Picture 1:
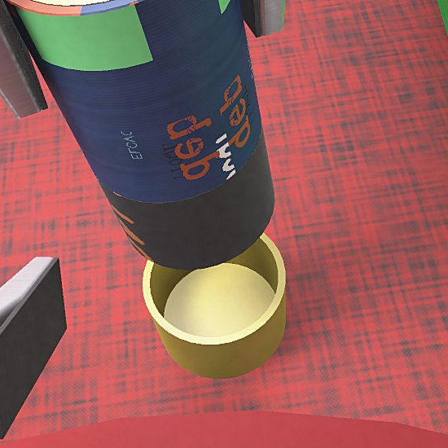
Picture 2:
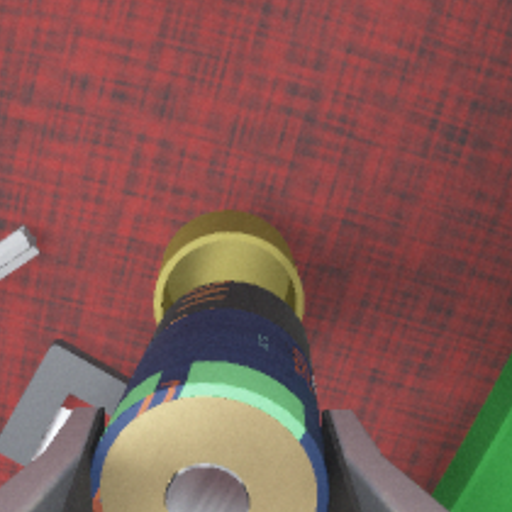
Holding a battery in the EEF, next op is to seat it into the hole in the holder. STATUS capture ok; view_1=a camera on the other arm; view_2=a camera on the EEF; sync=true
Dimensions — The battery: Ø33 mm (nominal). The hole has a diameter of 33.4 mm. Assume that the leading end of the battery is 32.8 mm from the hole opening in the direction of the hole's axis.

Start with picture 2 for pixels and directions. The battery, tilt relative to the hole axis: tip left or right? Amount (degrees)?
Right, 3.5 degrees
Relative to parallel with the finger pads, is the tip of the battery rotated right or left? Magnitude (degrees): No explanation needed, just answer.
Right, 3.9 degrees
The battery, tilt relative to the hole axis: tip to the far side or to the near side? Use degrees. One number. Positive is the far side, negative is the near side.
+5.1
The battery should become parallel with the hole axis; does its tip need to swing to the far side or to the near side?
Near side
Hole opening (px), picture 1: (213, 277)
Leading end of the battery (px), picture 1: (198, 205)
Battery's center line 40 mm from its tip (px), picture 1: (147, 58)
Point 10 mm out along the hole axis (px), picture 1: (209, 258)
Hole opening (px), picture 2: (229, 305)
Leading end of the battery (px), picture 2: (230, 357)
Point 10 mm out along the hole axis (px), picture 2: (229, 319)
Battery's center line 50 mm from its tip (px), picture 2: (213, 463)
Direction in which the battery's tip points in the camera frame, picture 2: [0.09, -0.35, 0.93]
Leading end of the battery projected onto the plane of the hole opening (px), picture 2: (228, 305)
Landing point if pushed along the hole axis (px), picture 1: (213, 277)
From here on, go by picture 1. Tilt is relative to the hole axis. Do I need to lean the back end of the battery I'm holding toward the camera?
Yes.
